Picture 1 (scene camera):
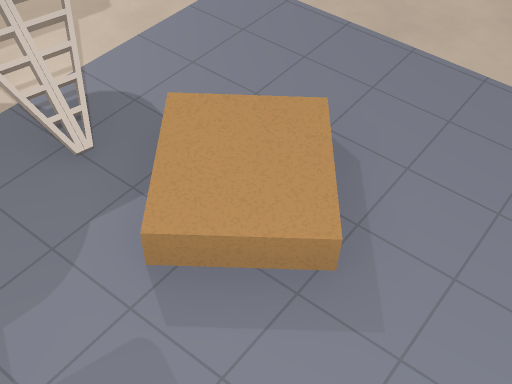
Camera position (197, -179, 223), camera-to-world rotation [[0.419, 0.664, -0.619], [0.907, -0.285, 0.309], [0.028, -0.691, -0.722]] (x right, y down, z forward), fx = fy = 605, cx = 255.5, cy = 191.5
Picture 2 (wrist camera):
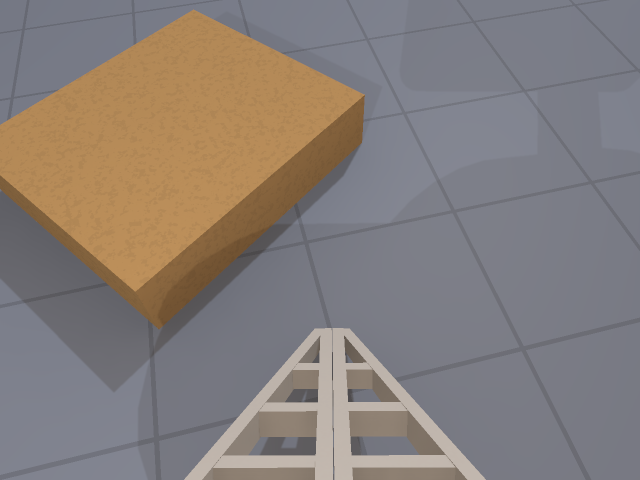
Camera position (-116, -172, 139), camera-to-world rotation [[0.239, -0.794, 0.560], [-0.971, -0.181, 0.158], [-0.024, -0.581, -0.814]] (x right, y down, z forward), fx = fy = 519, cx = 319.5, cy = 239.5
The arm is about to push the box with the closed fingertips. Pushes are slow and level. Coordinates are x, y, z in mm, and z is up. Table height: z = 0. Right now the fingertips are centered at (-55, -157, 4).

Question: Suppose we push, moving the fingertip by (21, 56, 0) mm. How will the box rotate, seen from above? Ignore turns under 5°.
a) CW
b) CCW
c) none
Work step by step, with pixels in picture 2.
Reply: The push goes from (332, 335) to (176, 240).
In picture 2, it goes mostly left.
The center of mass is at (179, 143). Projected to the push's height, it's at (183, 158).
The push's line passes below the center of mass.
Pushing left, below the center of mass, turns it clockwise.
Answer: a

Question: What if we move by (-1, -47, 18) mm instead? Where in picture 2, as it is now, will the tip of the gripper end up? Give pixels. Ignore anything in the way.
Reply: (522, 346)
